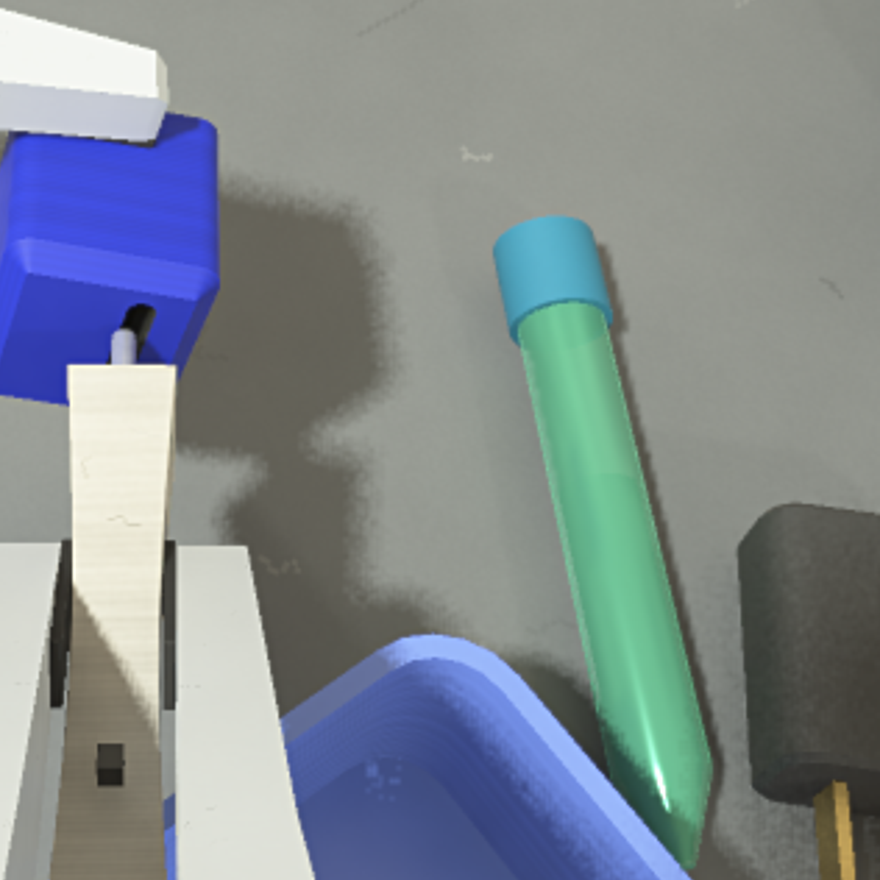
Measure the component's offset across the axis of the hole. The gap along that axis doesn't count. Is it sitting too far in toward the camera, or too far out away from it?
Too far out away from it
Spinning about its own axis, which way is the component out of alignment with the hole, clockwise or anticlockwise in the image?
It's out anticlockwise.
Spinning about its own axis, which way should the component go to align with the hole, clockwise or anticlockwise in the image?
It should go clockwise.
